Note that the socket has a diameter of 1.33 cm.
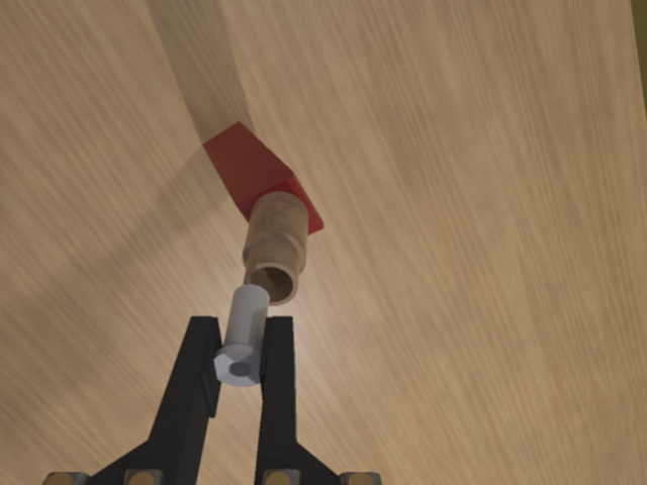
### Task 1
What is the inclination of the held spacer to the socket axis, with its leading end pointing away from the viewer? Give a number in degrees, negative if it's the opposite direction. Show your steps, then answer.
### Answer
If it were straight, the held spacer would be seen about 39° from end-on
It's seen about 45° from end-on
Its back end leans 45 - 39 = 6° away from the viewer, so its leading end points toward the viewer
=> -6
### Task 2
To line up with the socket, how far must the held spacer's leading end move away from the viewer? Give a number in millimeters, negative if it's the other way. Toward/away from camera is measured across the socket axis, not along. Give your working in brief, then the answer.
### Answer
Leading end at [251, 297], socket at [270, 285]
Gap along the axis ≈ 5.9 mm
Pushed straight in, it lands at [253, 285]
Its miss has a component of 2.6 px away from the viewer
Scale that way ≈ 2.69 px/mm
Offset = 2.6 / 2.69 = 1.0 mm
=> -1.0
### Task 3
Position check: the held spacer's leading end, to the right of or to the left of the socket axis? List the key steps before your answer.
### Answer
Leading end at [251, 297], socket at [270, 285]
Gap along the axis ≈ 5.9 mm
Pushed straight in, it lands at [253, 285]
Its miss has a component of 17.1 px to the left
Scale that way ≈ 3.41 px/mm
Offset = 17.1 / 3.41 = 5.0 mm
=> left
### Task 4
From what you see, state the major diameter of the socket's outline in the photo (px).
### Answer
45
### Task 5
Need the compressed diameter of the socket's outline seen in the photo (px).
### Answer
36
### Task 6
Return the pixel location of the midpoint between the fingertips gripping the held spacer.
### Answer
[244, 339]
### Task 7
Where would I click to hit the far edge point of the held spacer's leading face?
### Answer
[249, 310]
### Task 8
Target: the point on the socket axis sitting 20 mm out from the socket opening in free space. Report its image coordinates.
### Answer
[264, 331]
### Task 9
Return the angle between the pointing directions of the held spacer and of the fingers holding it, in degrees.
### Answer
0
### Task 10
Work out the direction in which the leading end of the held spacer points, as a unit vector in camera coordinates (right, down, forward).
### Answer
[0.00, -0.62, 0.79]
